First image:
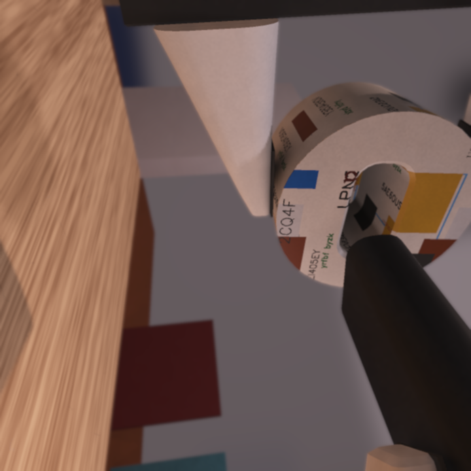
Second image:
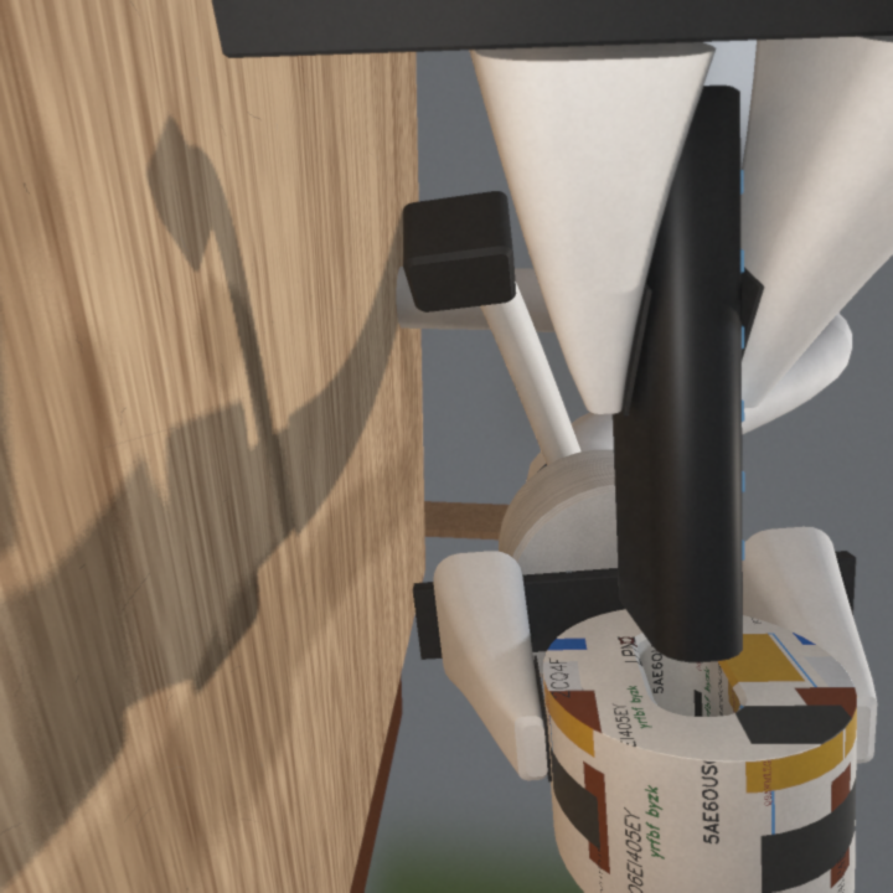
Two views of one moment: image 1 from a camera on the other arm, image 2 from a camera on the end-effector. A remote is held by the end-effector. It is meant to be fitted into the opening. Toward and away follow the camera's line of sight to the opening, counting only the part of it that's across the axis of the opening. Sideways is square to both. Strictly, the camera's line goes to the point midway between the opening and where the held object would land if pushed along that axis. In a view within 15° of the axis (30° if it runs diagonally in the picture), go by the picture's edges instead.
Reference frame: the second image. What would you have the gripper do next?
Roll the remote 9° clockwise, as seen from its tail end. Shift the remote 1.4 mm right and 12.2 mm away from the camera. Then push it straight in.
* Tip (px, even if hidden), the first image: (369, 280)
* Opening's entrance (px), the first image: (373, 215)
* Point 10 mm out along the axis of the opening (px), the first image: (386, 234)
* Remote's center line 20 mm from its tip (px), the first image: (401, 337)
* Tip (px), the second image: (675, 621)
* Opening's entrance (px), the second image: (683, 667)
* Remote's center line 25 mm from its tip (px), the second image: (672, 494)
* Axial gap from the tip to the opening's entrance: 16.2 mm
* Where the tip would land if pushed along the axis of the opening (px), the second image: (677, 698)
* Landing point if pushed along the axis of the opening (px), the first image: (352, 246)
